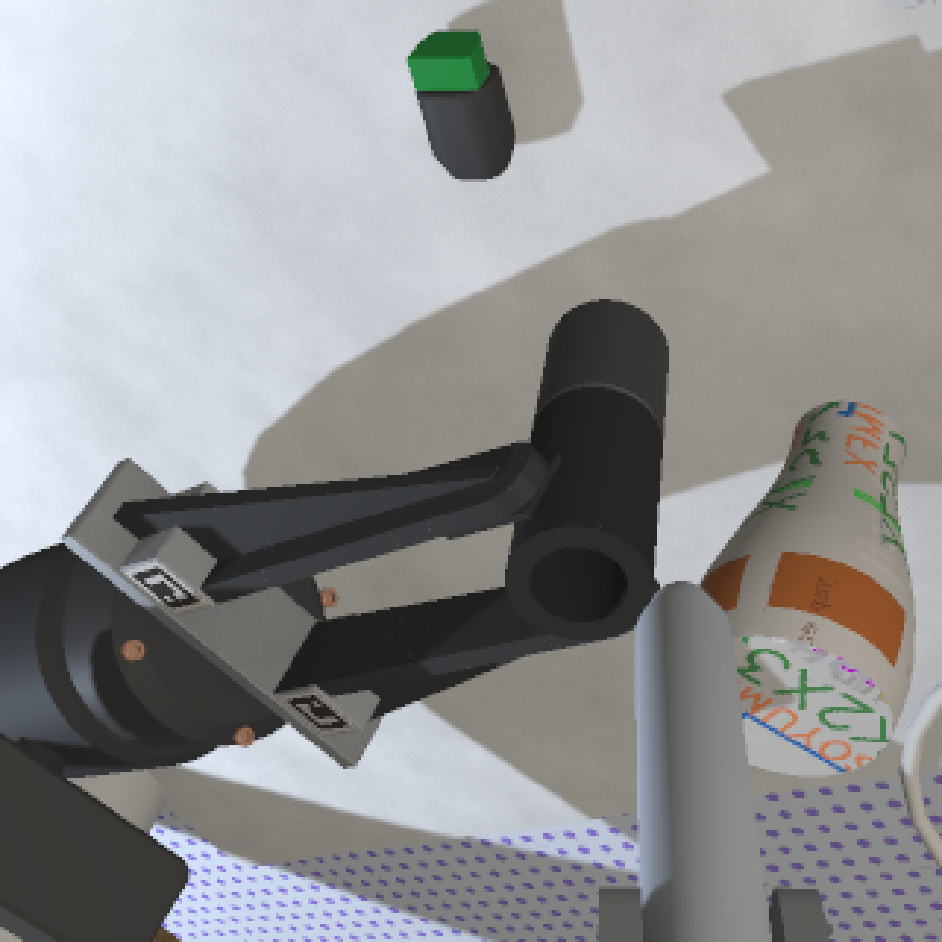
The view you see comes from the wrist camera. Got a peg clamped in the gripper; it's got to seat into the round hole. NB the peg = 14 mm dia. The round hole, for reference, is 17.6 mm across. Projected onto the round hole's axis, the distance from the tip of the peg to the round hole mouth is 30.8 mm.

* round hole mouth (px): (578, 585)
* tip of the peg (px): (680, 606)
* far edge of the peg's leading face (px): (678, 632)
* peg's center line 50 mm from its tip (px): (695, 809)
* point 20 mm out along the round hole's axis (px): (568, 663)
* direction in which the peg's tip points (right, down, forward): [-0.02, -0.48, 0.88]
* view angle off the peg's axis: 29°
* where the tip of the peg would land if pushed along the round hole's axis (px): (686, 483)
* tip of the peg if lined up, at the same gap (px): (563, 710)
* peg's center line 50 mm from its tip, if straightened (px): (668, 874)
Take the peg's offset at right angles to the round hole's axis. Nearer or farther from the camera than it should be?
nearer
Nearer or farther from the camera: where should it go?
farther
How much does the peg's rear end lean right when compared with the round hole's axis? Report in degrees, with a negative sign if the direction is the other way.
3
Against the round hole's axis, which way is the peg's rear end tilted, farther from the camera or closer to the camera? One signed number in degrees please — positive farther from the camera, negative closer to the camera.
-13
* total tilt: 13°
